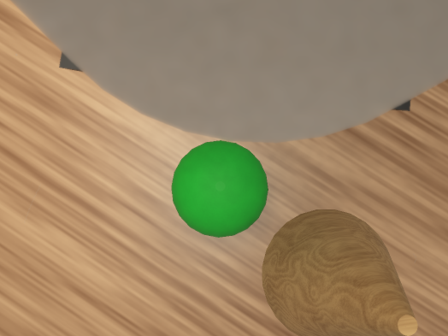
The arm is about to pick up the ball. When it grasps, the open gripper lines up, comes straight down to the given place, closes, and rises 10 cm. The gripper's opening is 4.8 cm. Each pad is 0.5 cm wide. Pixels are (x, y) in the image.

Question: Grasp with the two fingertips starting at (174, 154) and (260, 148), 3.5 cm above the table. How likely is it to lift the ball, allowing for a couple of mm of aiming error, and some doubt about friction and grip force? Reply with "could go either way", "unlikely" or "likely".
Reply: unlikely
